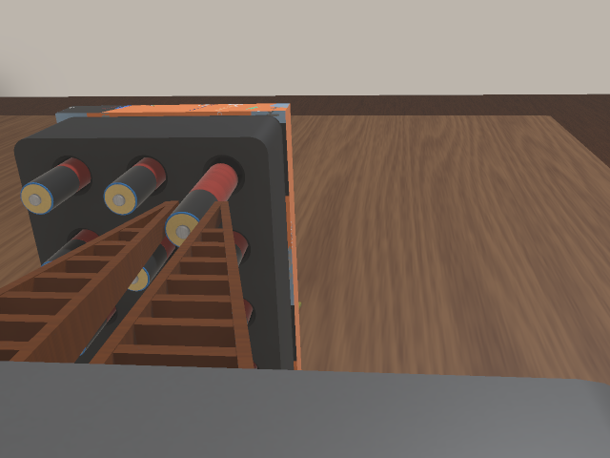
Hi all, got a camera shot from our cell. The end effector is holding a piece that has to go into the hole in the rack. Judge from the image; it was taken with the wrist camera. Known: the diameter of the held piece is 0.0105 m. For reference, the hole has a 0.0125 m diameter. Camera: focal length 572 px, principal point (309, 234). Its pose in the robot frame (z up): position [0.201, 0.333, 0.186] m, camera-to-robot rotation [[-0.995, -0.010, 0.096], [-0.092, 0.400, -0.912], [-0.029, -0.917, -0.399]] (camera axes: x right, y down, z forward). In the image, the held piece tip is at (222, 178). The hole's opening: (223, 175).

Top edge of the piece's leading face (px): (221, 163)
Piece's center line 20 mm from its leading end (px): (207, 199)
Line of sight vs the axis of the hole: 23°
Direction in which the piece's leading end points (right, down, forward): [0.09, -0.40, 0.91]
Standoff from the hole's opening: 2.6 mm
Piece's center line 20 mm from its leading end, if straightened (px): (206, 199)
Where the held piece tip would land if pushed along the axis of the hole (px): (224, 175)
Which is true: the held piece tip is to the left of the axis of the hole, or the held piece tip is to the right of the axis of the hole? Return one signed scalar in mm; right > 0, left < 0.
+0.2
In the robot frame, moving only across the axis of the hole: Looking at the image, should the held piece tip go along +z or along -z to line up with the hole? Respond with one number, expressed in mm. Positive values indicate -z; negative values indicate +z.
0.0
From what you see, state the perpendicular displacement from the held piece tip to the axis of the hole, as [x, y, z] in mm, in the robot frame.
[0.2, 0.0, 0.0]
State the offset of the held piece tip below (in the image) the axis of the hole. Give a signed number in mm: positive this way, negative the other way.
0.0
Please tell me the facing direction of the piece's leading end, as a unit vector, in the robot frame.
[0.00, -1.00, 0.00]
